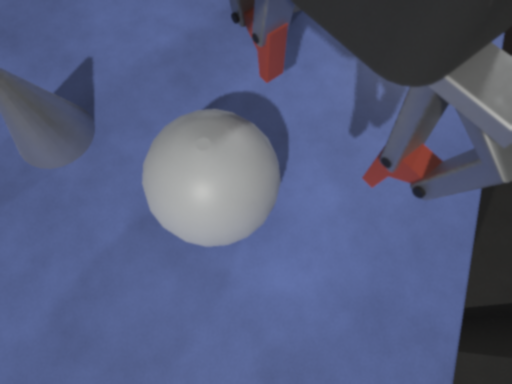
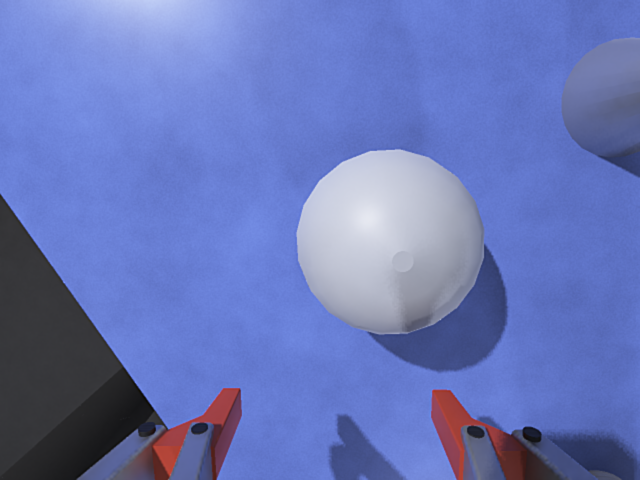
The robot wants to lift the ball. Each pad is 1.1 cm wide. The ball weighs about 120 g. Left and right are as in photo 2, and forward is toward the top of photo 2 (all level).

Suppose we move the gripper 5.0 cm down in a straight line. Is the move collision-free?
Yes.
